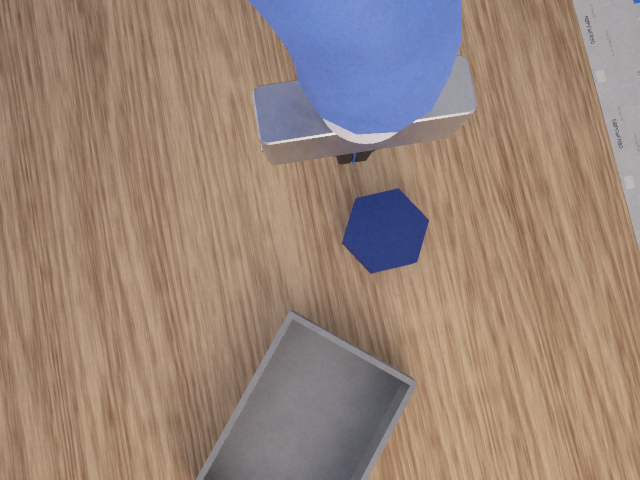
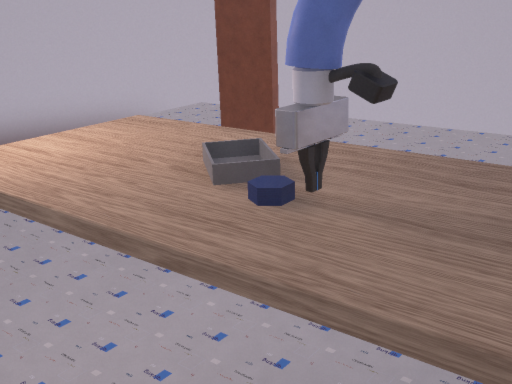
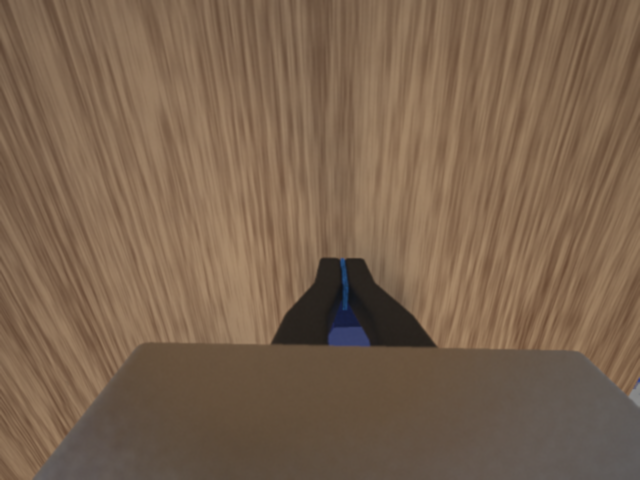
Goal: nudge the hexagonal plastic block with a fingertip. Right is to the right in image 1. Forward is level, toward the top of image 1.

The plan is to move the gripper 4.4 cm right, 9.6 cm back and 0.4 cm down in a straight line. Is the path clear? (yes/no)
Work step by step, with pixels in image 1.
Path of the gripper's tip: (351, 155) to (415, 288)
Height above the table: 2.0 cm to 1.6 cm
After 2.7 cm, a finger hits the hexagonal plastic block at (382, 192).
Answer: no
